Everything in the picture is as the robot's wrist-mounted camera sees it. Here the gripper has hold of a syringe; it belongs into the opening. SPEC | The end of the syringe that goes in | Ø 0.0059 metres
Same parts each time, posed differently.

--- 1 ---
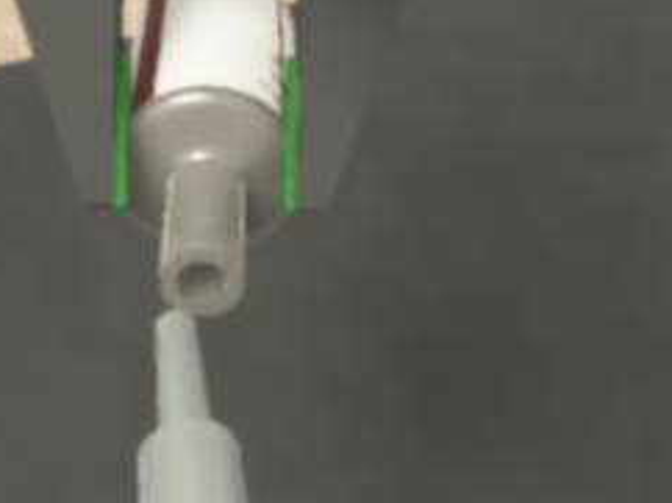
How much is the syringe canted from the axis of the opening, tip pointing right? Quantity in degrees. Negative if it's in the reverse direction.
-6
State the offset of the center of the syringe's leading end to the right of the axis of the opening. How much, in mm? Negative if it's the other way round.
-3.0
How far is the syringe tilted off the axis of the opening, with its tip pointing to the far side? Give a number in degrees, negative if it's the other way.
+5
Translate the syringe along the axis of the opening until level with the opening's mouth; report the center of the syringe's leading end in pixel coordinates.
[180, 267]
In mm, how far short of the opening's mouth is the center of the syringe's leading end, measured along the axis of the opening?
12.3 mm

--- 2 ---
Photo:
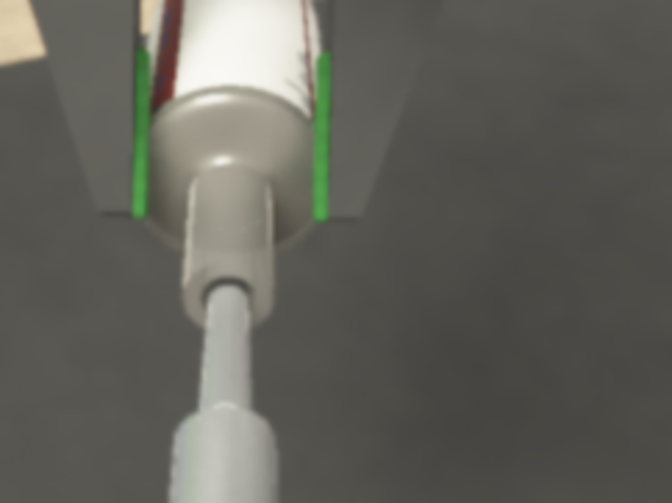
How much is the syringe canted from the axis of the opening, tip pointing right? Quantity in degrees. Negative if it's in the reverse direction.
0
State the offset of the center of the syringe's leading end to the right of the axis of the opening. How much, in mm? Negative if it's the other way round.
0.0
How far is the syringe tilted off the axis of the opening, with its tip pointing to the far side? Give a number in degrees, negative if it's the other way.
0
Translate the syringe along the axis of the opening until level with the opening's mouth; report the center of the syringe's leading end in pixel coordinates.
[228, 298]
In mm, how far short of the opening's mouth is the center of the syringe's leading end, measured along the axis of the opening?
0.6 mm
